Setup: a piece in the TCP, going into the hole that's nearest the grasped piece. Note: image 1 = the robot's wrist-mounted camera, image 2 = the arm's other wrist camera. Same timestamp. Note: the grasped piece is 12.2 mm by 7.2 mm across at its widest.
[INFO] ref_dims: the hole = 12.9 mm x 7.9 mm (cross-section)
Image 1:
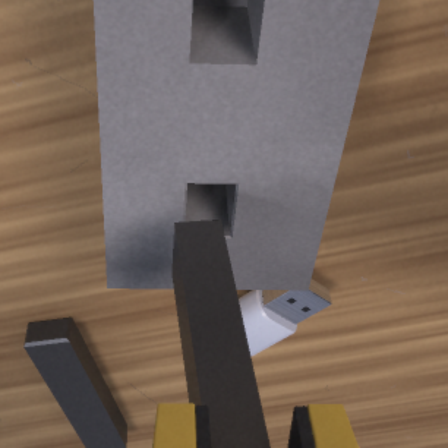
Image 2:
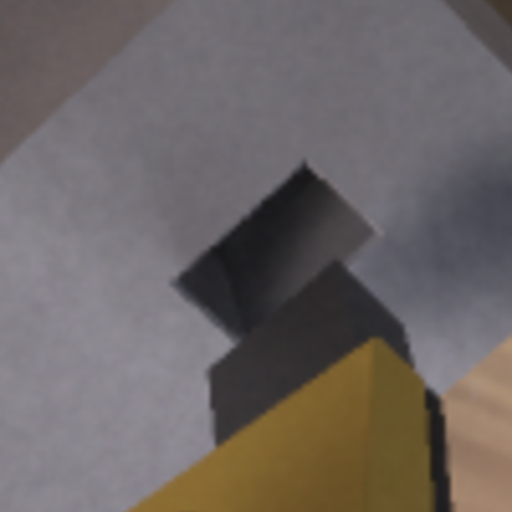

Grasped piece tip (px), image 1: (195, 244)
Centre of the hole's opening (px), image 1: (209, 212)
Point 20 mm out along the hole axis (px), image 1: (215, 317)
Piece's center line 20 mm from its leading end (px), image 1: (215, 360)
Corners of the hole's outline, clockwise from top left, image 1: (187, 185), (236, 185), (230, 237), (184, 236)
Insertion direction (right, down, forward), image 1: [-0.01, -0.63, 0.78]
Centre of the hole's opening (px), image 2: (277, 258)
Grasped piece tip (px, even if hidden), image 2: (304, 343)
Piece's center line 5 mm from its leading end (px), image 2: (310, 373)
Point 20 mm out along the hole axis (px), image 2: (322, 390)
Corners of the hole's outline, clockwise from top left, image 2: (176, 283), (306, 165), (378, 234), (249, 349)
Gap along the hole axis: 7.8 mm
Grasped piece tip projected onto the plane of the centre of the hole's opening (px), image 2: (287, 294)
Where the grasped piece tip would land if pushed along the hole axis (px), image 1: (193, 206)
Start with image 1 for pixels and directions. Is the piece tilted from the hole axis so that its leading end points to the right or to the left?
Left
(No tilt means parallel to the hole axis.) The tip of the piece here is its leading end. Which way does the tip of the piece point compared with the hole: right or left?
Left
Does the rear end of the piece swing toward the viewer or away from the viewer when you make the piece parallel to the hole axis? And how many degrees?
1° away
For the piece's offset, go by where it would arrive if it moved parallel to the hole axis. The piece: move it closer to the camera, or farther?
Farther
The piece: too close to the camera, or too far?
Too close
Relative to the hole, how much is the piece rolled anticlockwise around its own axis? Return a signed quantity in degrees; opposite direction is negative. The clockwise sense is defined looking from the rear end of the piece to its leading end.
0
